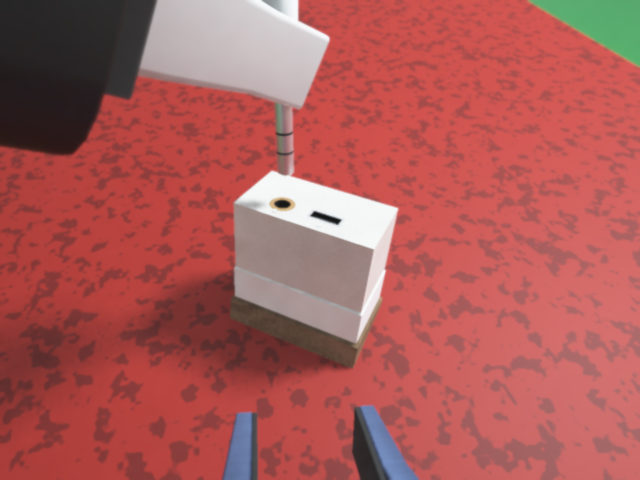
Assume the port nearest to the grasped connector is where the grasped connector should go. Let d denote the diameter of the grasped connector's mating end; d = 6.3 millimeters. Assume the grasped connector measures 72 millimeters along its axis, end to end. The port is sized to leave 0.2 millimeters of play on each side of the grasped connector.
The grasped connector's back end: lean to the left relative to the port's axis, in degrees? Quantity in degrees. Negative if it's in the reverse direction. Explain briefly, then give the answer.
Leading end at [285, 173]
50 mm back along its center line: [280, 33]
If it were straight, that would be at [292, 35]
The difference has a component of 12.0 px to the left
At about 3.12 px/mm, that's 12.0 / 3.12 = 3.8 mm
Its back end leans asin(3.8 / 50) = 4° that way, so its leading end points to the right
Answer: 4
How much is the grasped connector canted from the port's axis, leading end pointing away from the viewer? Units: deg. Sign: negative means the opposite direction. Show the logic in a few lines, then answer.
If it were straight, the grasped connector would be seen about 62° from end-on
It's seen about 64° from end-on
Its back end leans 64 - 62 = 2° away from the viewer, so its leading end points toward the viewer
Answer: -2
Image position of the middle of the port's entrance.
[282, 204]
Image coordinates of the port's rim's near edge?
[282, 208]
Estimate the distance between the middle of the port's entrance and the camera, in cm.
18.3 cm
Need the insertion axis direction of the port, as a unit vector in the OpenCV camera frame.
[-0.09, 0.80, 0.59]
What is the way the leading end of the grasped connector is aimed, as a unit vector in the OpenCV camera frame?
[-0.01, 0.82, 0.57]
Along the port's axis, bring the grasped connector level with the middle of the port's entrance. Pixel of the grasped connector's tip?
[284, 203]
